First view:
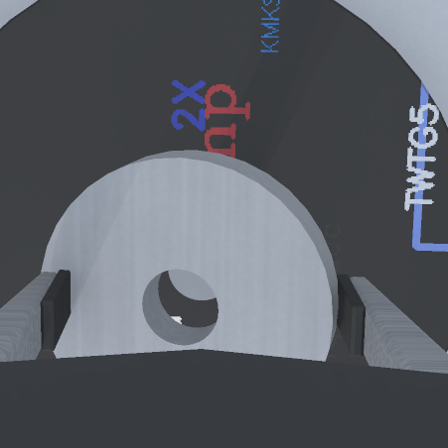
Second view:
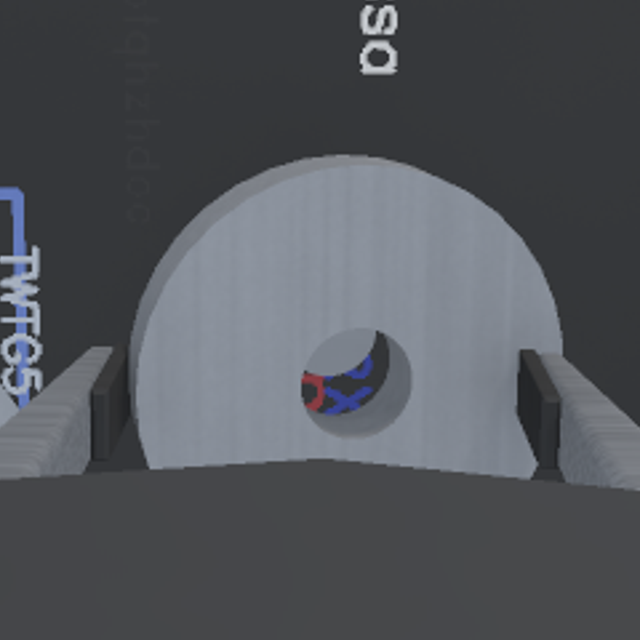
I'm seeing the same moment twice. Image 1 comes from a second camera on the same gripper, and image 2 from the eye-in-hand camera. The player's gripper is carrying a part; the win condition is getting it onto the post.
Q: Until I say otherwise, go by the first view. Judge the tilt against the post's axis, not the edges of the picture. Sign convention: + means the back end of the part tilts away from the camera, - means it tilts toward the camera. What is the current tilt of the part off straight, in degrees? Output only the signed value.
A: +3
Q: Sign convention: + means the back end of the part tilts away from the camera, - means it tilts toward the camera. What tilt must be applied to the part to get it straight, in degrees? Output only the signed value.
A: -3
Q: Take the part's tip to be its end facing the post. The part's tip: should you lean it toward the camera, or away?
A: away
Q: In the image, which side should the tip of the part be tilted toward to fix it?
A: Left
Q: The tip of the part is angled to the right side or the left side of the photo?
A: It is angled to the right side.
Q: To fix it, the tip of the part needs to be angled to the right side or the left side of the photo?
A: It needs to be angled to the left side.
